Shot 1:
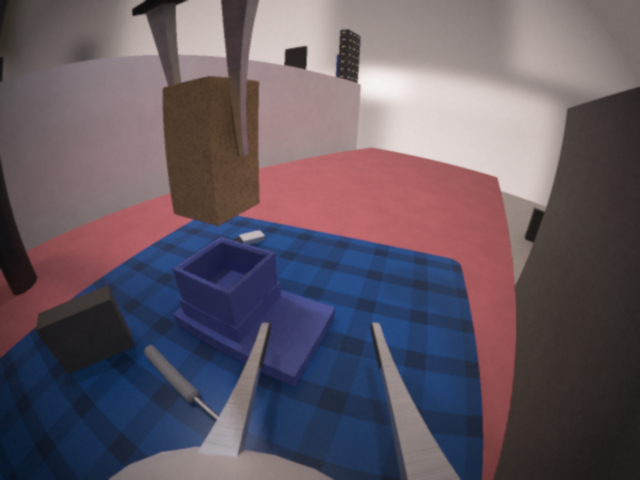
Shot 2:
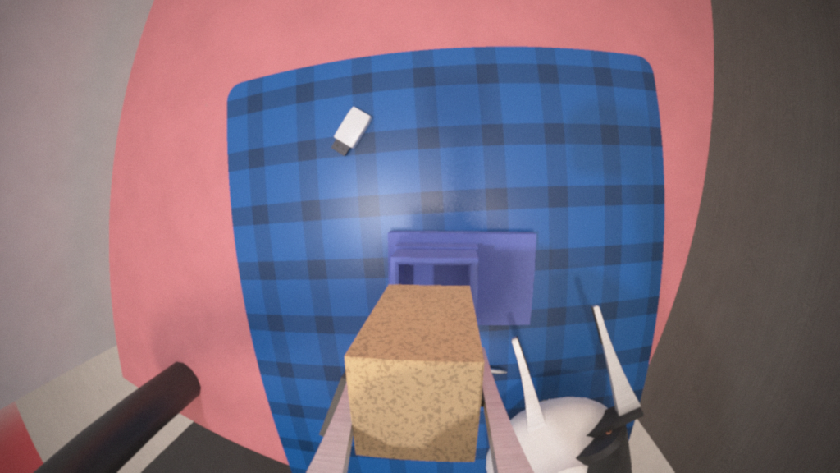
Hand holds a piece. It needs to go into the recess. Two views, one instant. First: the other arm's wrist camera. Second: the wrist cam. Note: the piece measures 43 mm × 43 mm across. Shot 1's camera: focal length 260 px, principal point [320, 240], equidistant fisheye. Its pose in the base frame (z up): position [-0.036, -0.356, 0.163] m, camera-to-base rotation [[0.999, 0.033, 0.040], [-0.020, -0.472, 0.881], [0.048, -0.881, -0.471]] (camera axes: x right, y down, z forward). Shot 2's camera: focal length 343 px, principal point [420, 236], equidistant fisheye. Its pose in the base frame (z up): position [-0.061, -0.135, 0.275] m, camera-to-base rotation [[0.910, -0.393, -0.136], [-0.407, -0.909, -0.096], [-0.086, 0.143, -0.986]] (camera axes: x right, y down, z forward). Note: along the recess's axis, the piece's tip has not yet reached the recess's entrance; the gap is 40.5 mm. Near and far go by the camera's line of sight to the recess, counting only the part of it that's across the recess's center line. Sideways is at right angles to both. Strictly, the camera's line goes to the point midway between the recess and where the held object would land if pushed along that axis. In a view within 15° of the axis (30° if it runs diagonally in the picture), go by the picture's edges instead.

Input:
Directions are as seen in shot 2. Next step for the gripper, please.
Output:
It's lined up and straight, so slide it straight in.

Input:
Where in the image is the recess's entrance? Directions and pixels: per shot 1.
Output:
[223, 260]

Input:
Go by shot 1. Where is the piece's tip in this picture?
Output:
[216, 209]

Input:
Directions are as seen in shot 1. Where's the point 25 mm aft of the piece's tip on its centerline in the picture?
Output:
[213, 173]

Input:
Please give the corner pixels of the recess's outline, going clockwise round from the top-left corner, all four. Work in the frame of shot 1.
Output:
[181, 266], [221, 240], [266, 253], [227, 287]

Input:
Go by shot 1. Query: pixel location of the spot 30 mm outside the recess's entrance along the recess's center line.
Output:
[218, 223]

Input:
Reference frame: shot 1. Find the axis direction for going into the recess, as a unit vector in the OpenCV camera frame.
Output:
[-0.05, 0.88, 0.47]

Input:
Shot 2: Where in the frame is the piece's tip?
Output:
[428, 322]

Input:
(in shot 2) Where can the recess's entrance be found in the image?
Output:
[433, 300]

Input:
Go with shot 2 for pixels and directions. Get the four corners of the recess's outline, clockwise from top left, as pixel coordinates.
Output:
[397, 265], [470, 266], [468, 333], [399, 331]

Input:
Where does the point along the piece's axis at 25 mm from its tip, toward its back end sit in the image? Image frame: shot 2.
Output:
[425, 342]

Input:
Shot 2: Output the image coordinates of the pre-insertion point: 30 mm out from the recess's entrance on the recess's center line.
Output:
[431, 317]

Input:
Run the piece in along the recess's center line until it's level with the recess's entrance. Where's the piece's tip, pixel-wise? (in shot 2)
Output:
[432, 298]

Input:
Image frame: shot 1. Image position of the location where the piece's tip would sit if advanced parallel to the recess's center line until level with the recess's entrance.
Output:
[223, 259]
